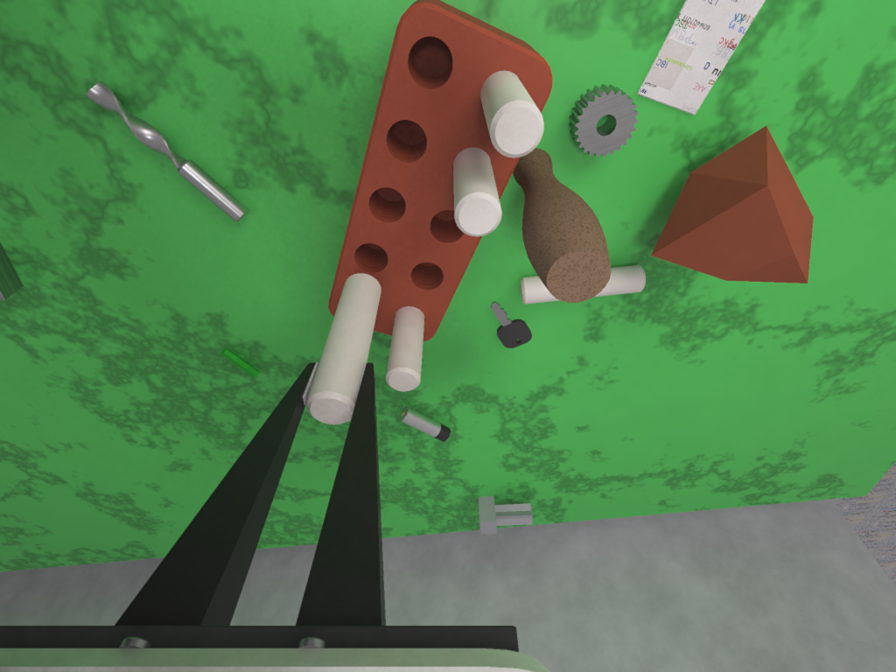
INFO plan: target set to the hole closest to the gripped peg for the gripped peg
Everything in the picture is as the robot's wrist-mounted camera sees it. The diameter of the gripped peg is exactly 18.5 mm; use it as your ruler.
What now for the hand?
It's lined up and straight, so push it straight in.

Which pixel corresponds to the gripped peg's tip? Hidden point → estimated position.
(363, 286)

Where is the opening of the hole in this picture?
(371, 258)

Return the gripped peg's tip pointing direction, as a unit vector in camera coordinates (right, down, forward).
[0.00, -0.65, 0.76]

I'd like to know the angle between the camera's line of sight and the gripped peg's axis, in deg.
35.8

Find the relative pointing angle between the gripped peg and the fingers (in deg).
5.1

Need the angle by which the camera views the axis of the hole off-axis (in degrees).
31.9

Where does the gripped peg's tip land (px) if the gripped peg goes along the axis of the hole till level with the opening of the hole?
(371, 258)

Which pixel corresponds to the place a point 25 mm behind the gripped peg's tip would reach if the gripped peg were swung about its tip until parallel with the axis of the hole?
(355, 317)
